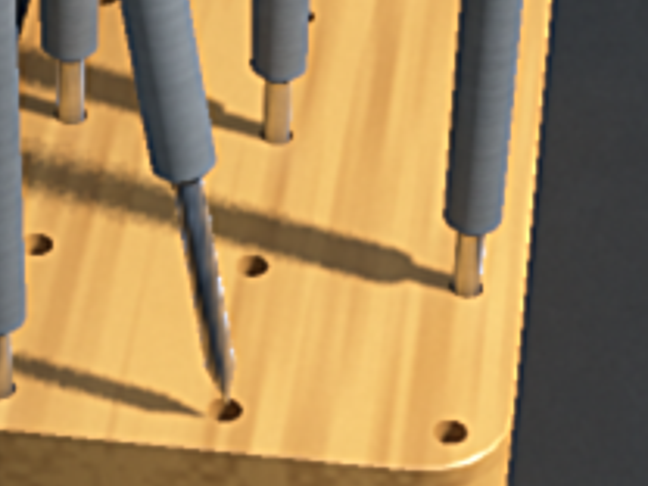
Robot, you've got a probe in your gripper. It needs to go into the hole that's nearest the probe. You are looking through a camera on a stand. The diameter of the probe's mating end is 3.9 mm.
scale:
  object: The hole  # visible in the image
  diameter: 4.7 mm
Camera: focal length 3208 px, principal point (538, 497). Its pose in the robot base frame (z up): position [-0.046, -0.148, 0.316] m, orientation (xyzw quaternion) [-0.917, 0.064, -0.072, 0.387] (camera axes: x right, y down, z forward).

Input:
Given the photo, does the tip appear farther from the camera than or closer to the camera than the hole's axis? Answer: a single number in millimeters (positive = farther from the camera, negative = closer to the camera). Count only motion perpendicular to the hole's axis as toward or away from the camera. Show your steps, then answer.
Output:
Tip at (226, 401), hole at (224, 409)
Gap along the axis ≈ 3.3 mm
Pushed straight in, it lands at (226, 421)
Its miss has a component of 11.2 px closer to the camera
Scale that way ≈ 5.25 px/mm
Offset = 11.2 / 5.25 = 2.1 mm
Answer: -2.1

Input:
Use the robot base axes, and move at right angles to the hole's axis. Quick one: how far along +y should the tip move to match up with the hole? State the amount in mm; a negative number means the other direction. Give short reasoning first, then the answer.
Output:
Move right ≈ -0.3 mm, along [0.99, -0.12, 0.00]
Move farther from the camera ≈ 2.1 mm, along [0.12, 0.99, 0.00]
y: -0.3 × -0.12 + 2.1 × 0.99 = 2.1 mm
Answer: 2.1

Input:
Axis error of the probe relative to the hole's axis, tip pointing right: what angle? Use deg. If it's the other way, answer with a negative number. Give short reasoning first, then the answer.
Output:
Tip at (226, 401)
50 mm back along its center line: (165, 64)
If it were straight, that would be at (233, 85)
The difference has a component of 68.3 px left
At about 8.56 px/mm, that's 68.3 / 8.56 = 8.0 mm
Its top leans asin(8.0 / 50) = 9° that way, so its tip points right
Answer: 9

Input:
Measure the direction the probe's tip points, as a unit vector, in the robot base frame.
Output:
[0.15, -0.11, -0.98]

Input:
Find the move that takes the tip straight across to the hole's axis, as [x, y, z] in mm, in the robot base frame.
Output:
[0.0, 2.2, 0.0]

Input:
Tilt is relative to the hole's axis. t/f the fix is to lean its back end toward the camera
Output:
true

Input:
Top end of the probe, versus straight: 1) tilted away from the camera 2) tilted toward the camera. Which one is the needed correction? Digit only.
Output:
2

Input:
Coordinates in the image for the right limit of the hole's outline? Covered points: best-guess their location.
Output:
(242, 410)

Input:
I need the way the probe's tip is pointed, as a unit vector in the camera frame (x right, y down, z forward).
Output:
[0.08, 0.78, 0.62]

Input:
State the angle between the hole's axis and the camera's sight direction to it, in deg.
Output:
48

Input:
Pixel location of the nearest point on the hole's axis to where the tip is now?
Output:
(224, 390)

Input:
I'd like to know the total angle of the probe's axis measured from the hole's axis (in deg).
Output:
11
